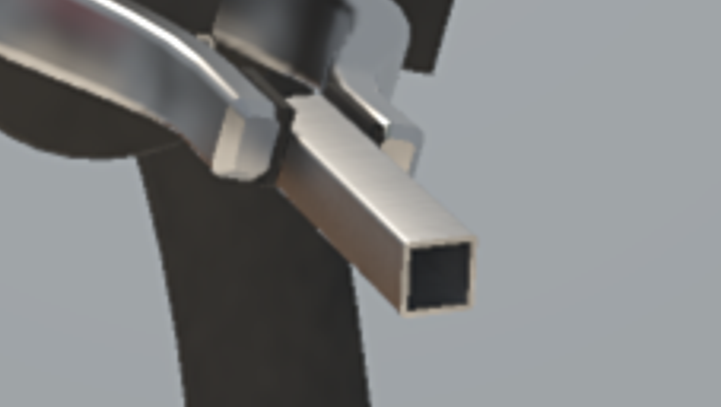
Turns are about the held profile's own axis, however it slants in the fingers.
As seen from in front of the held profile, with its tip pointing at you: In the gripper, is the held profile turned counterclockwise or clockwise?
Counterclockwise
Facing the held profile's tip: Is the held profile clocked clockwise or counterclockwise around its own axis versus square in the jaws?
Counterclockwise
